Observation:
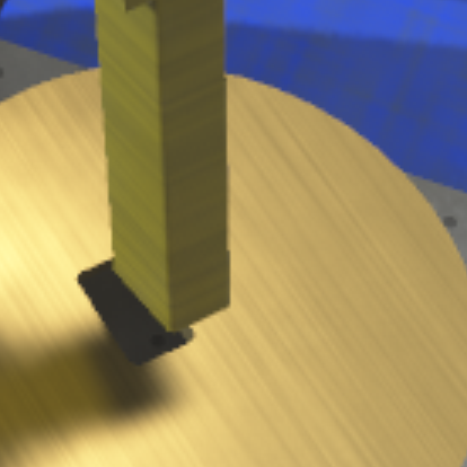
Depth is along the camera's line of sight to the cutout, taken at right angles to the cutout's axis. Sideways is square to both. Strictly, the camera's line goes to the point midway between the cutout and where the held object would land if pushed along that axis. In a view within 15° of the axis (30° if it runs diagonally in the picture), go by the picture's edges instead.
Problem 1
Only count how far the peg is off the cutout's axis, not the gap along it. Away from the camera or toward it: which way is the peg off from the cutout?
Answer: toward
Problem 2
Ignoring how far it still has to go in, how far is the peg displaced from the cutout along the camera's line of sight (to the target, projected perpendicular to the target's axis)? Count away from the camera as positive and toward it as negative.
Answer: -2.2 mm
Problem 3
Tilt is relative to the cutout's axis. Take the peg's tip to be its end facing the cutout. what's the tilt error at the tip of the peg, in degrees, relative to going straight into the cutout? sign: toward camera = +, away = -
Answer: +9°
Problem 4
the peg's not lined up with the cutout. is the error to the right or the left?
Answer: to the right
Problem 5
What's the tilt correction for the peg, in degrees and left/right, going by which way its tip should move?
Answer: 19° left
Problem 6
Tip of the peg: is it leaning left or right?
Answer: Right.
